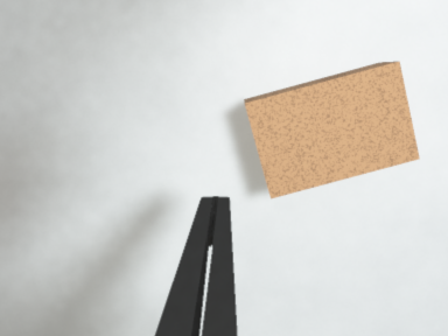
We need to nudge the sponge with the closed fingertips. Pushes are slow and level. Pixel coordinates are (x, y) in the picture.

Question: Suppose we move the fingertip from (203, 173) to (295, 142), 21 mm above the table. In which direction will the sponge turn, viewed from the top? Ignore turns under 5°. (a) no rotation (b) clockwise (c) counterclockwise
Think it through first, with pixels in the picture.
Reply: In the picture, it goes mostly right.
The center of mass is at (327, 127). Projected to the push's height, it's at (331, 130).
The push's line passes through the center of mass.
Pushing right, through the center of mass, slides it with almost no turn.
Answer: a
